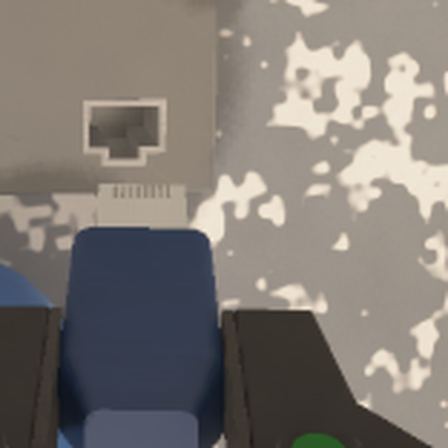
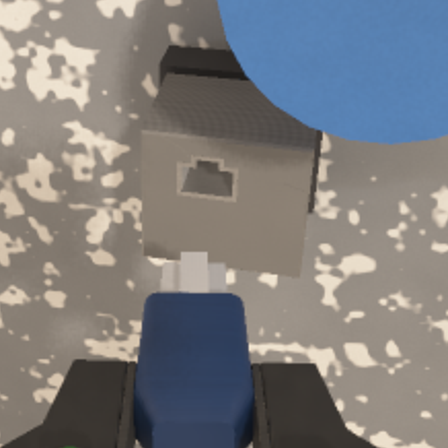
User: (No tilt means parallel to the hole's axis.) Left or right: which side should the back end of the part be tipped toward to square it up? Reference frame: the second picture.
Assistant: Left

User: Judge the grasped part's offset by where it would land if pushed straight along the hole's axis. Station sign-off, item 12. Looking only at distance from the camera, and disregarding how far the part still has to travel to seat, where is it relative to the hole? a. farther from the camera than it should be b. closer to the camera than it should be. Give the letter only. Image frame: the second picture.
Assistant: b

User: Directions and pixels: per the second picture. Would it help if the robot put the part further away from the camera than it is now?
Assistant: Yes

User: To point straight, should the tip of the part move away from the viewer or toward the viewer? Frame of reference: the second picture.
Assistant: toward

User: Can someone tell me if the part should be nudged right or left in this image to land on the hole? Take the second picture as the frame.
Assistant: It should be nudged left.
